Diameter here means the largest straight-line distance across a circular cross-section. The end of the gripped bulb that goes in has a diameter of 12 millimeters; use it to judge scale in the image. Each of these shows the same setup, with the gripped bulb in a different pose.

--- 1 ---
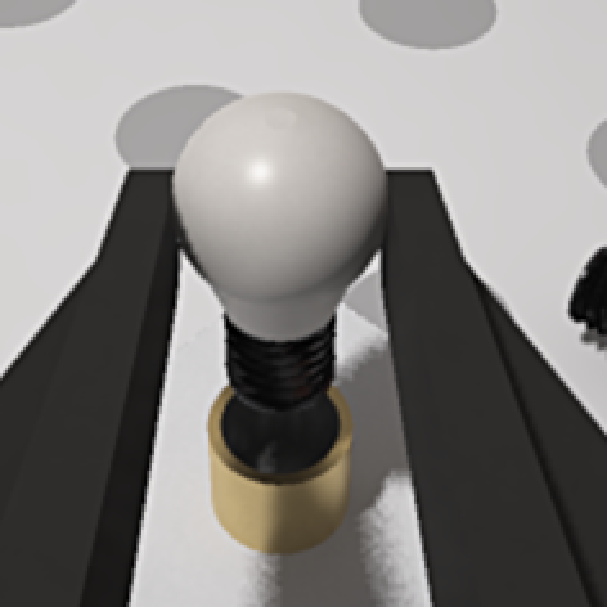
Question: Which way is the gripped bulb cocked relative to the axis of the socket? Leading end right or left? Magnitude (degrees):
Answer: 0.0 degrees
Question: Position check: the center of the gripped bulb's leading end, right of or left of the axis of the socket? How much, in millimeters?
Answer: 0.0 mm
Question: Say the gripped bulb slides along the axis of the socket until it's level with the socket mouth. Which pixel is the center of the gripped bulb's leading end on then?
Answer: (280, 423)

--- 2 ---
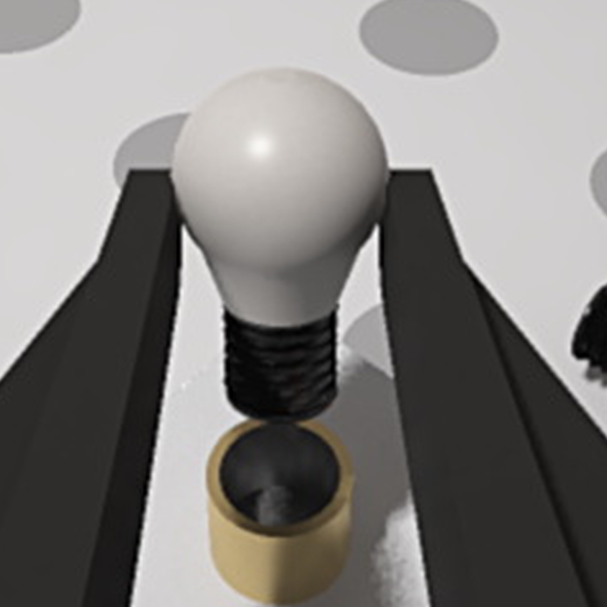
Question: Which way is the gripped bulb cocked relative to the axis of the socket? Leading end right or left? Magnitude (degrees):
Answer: 0.0 degrees
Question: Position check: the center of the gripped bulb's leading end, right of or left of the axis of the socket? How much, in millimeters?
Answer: 0.1 mm right
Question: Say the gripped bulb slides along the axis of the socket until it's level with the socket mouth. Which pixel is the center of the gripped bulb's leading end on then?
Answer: (280, 470)

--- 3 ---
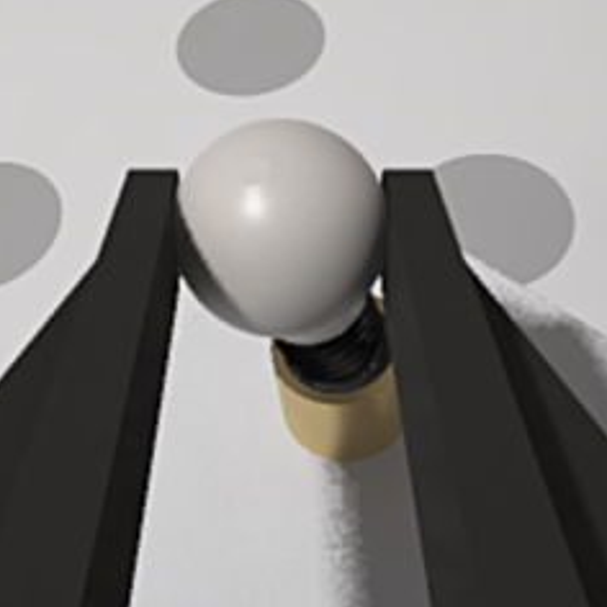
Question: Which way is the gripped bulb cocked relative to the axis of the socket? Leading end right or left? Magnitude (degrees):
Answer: 7.8 degrees right
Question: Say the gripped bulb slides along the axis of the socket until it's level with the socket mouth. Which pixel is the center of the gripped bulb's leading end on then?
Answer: (341, 387)

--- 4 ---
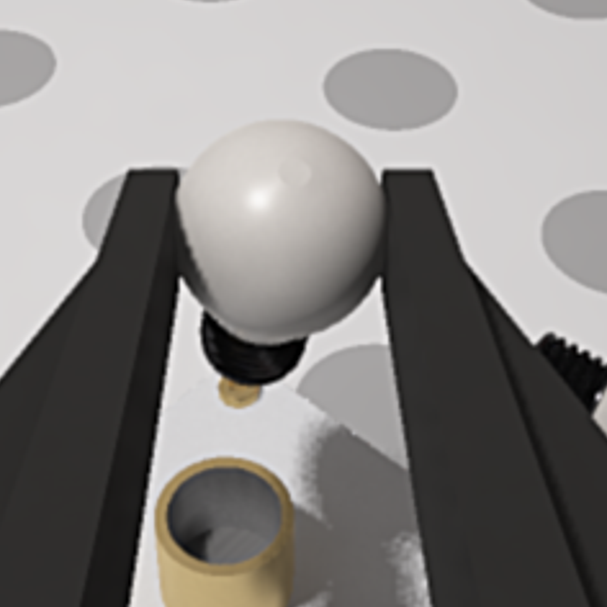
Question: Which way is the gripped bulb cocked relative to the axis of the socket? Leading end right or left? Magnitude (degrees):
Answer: 6.3 degrees left
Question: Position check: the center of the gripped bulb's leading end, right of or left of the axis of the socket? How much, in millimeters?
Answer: 3.7 mm right
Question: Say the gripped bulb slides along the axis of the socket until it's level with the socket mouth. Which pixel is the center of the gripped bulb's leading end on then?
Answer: (254, 461)

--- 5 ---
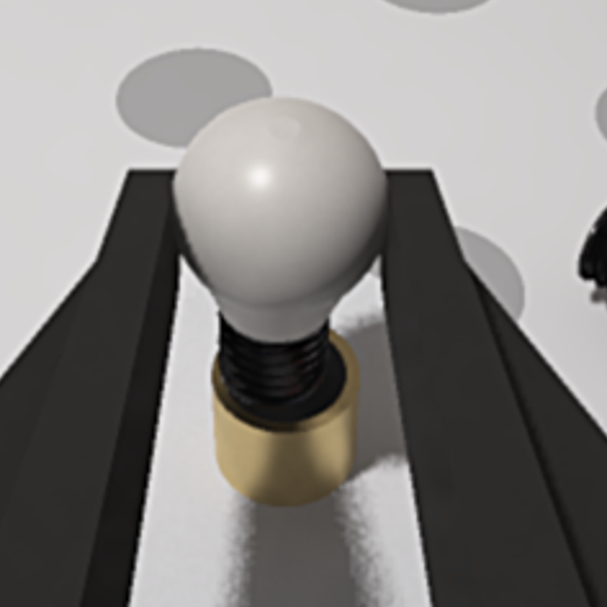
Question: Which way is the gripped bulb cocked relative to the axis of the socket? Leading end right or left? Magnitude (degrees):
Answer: 2.0 degrees left
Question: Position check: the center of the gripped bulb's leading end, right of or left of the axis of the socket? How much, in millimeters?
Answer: 1.5 mm left
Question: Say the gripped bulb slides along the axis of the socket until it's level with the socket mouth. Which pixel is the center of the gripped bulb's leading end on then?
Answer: (272, 374)

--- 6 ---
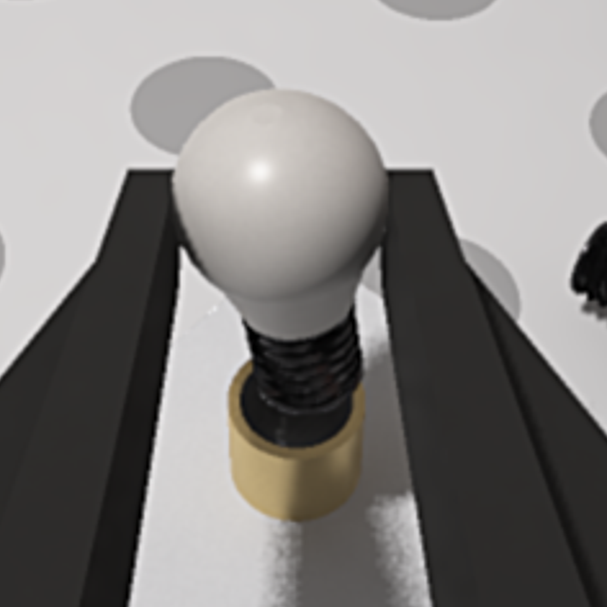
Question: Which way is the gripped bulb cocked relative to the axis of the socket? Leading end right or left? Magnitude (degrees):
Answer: 7.2 degrees right
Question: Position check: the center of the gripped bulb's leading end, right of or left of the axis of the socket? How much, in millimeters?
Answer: 1.4 mm right
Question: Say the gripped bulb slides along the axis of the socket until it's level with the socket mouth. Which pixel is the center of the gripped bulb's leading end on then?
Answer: (307, 449)

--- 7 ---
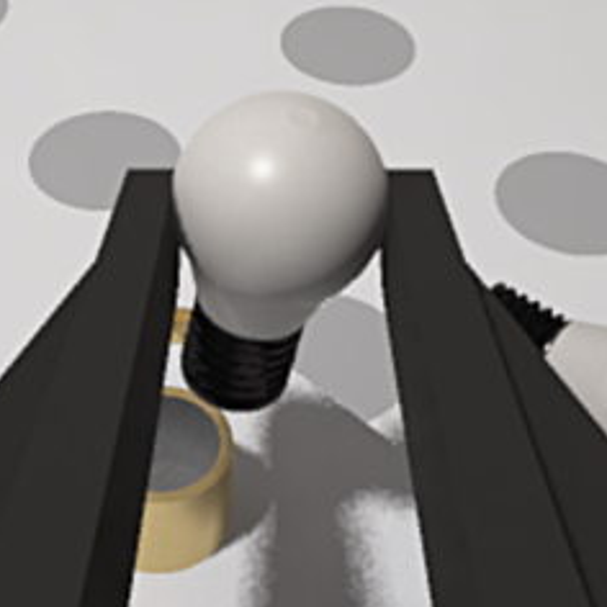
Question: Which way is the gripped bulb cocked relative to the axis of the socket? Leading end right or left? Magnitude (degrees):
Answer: 8.6 degrees left
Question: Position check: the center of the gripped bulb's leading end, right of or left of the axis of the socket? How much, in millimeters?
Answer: 7.6 mm right
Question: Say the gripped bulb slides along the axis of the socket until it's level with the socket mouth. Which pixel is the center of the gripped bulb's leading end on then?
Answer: (229, 446)

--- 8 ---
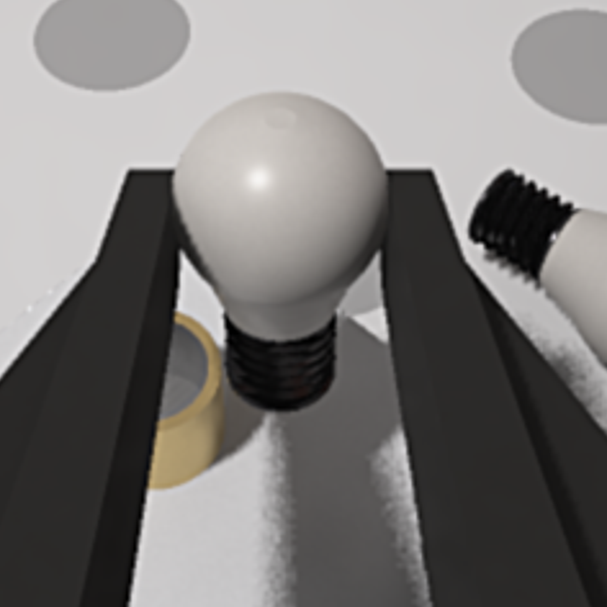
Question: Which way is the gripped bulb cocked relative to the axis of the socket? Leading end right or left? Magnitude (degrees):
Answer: 1.2 degrees left
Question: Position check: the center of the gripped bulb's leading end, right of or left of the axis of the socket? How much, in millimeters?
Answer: 14.2 mm right
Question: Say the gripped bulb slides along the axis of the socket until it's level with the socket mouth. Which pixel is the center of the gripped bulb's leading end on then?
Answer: (280, 398)
